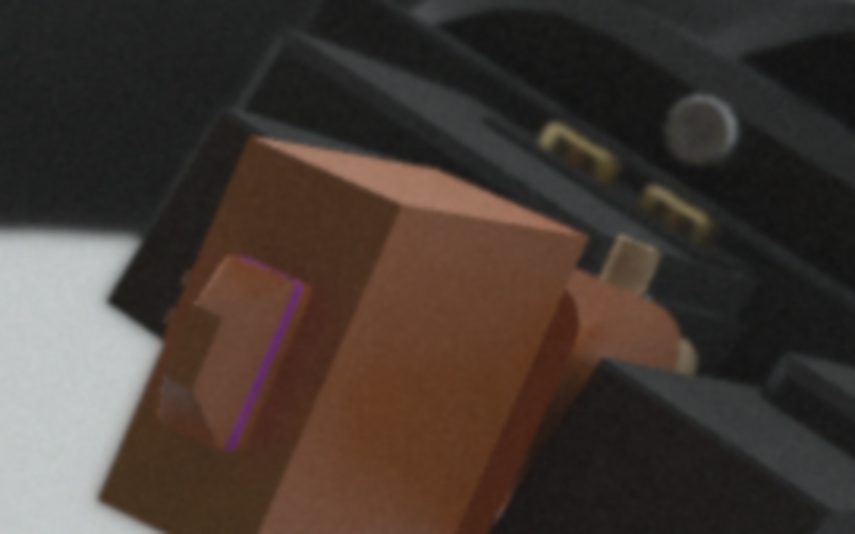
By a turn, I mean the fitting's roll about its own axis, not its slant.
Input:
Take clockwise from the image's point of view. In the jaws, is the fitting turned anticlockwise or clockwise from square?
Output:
anticlockwise
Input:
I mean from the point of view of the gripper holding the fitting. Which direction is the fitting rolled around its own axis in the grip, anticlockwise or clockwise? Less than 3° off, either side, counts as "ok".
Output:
clockwise
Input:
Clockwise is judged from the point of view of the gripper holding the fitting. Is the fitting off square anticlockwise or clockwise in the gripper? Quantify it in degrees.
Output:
9° clockwise
